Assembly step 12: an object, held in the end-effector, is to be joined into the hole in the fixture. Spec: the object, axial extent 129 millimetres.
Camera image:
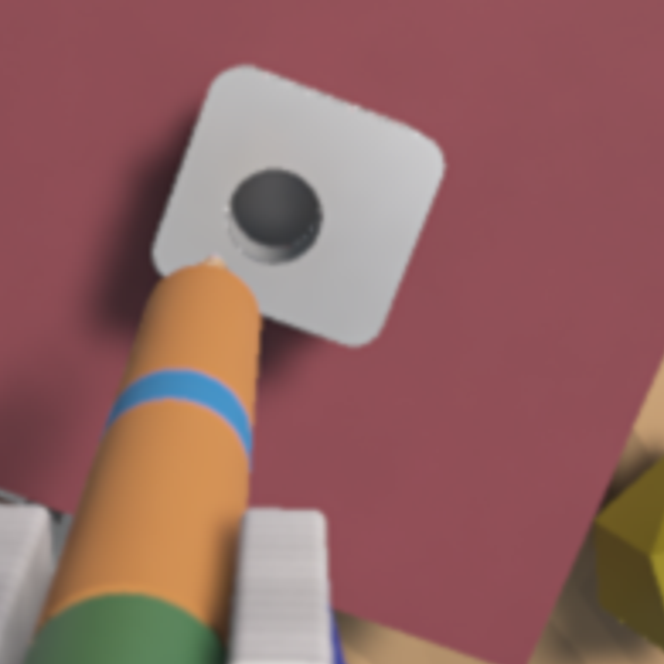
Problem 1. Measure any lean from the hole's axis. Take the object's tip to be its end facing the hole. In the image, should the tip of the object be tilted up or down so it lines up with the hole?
down
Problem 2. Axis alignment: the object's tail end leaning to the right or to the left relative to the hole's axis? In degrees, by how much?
Left, 0.2°
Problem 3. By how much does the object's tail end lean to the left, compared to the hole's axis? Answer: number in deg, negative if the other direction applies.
0.2
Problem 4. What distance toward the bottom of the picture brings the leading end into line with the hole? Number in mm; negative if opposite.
-2.9
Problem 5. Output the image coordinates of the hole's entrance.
[274, 217]
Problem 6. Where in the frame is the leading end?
[215, 258]
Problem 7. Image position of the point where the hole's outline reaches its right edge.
[322, 217]
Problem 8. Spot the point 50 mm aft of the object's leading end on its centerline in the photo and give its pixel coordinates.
[192, 368]
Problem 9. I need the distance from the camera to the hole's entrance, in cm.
23.4 cm
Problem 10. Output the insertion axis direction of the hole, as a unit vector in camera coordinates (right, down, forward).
[0.01, -0.22, 0.98]
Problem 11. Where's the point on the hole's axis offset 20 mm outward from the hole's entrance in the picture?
[273, 232]
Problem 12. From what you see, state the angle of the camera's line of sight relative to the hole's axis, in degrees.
6.7°
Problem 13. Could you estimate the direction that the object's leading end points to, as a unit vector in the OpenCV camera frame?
[0.02, -0.32, 0.95]
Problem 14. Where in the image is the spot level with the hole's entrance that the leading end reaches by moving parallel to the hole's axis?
[223, 234]
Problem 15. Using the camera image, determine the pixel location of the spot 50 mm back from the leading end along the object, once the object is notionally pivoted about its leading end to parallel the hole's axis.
[193, 323]
